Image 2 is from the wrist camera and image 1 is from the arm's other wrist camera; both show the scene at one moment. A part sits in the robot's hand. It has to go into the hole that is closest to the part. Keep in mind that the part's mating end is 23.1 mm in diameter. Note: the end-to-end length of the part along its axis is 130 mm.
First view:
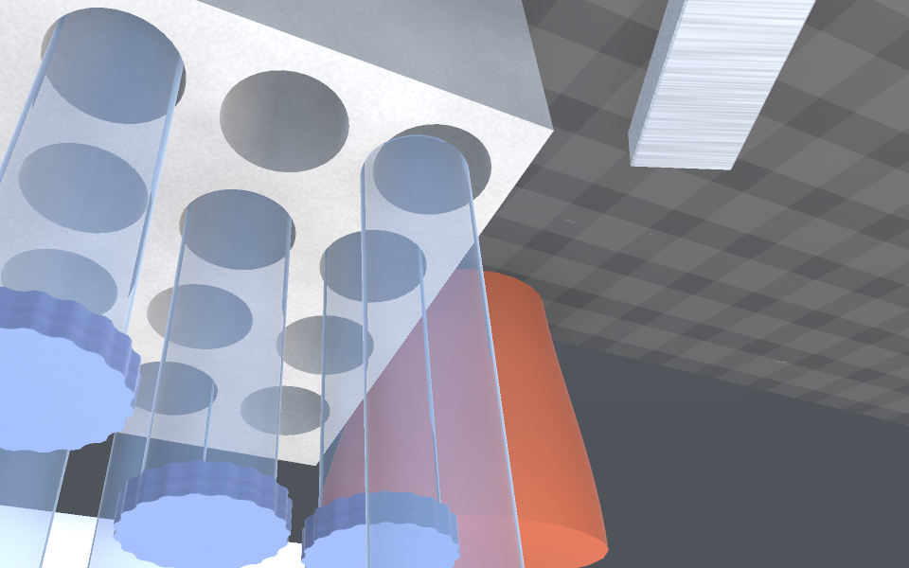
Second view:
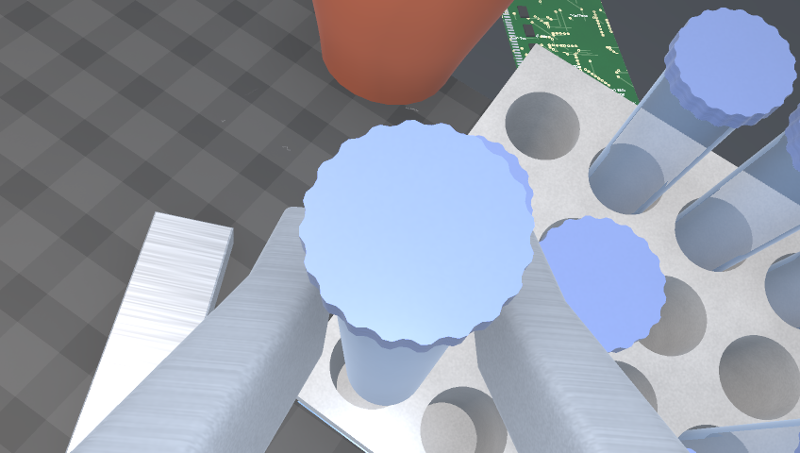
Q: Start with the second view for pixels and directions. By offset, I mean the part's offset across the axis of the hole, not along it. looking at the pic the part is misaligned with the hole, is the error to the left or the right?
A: to the right
